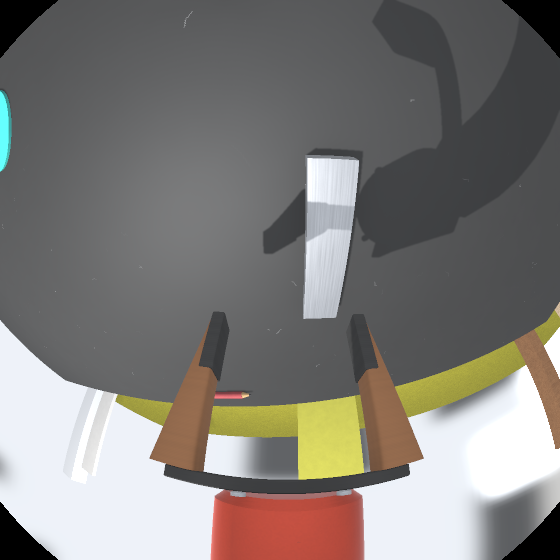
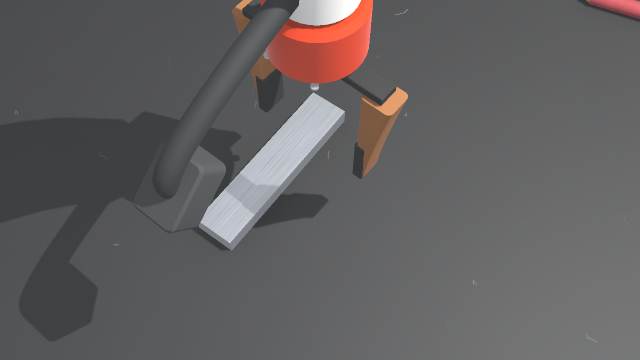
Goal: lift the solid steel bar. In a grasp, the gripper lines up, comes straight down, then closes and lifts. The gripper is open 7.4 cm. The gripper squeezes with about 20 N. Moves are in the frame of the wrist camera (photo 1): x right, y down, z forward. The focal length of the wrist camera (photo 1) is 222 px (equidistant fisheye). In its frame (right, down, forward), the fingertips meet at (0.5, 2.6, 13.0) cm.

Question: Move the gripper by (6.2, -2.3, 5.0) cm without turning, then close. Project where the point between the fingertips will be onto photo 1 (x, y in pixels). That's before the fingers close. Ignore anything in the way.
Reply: (359, 283)

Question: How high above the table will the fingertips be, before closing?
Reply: 0.6 cm

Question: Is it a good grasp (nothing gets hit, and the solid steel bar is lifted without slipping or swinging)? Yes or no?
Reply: No
